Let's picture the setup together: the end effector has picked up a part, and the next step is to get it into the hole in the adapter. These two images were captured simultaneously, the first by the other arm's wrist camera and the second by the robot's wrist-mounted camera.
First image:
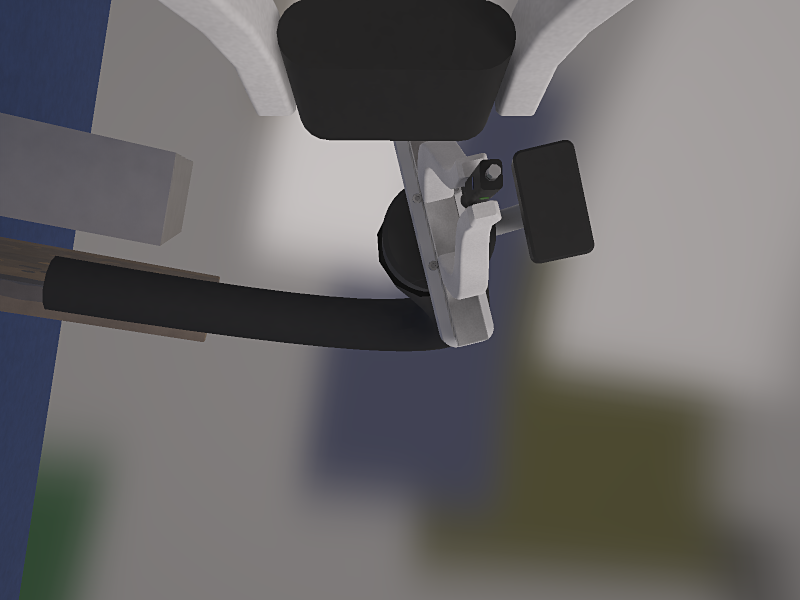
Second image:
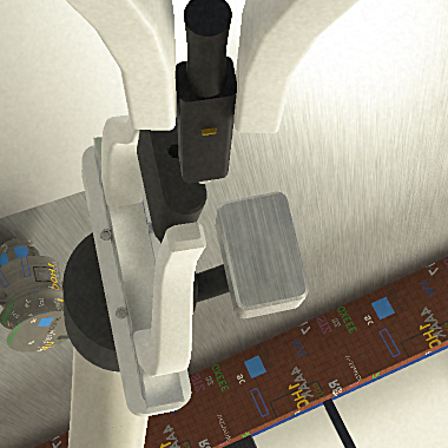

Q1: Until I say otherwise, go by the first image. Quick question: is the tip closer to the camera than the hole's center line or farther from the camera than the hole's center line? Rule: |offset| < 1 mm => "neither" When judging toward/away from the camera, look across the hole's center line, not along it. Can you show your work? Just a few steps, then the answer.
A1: The first image: tip at [494, 170], hole at [396, 112]
The second image: tip at [203, 175], hole at [175, 150]
Let g be the gap along the axis, d the offset away from the first image's camera, and s the offset to the right in the first image
s ≈ 25.0 mm
In the first image it looks 14.2 mm out along the axis: 0.44 g - 0.88 d + 0.2 s = 14.2
In the second image it looks 6.5 mm across the axis (right is positive): -0.74 d + 0.68 s = 6.5
Solving: g = 49.3 mm, d = 14.2 mm
Final answer: Farther
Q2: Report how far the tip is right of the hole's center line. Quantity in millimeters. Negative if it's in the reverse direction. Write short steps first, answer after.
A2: Tip at [494, 170], hole at [396, 112]
Gap along the axis ≈ 48.9 mm
Pushed straight in, it lands at [538, 79]
Its miss has a component of 128.4 px right
Scale that way ≈ 5.14 px/mm
Offset = 128.4 / 5.14 = 25.0 mm
Final answer: 25.0
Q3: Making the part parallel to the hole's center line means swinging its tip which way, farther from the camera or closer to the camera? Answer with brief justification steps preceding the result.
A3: Tip at [494, 170]
50 mm back along its center line: [469, 199]
If it were straight, that would be at [469, 222]
The difference has a component of 21.2 px farther from the camera
At about 2.72 px/mm, that's 21.2 / 2.72 = 7.8 mm
Its tail end leans asin(7.8 / 50) = 9° that way, so its tip points closer to the camera
Final answer: Farther
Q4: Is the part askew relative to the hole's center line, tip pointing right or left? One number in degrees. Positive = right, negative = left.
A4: 3
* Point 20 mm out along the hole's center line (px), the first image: [394, 152]
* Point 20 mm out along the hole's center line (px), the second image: [186, 113]
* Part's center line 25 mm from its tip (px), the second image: [205, 114]
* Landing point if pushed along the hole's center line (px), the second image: [170, 254]
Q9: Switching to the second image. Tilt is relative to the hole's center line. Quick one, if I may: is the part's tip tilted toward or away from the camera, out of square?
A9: Away
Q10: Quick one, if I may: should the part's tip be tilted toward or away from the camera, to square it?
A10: Toward
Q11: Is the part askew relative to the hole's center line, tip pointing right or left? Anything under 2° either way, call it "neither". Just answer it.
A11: Right
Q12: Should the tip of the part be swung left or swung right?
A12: It should be swung left.
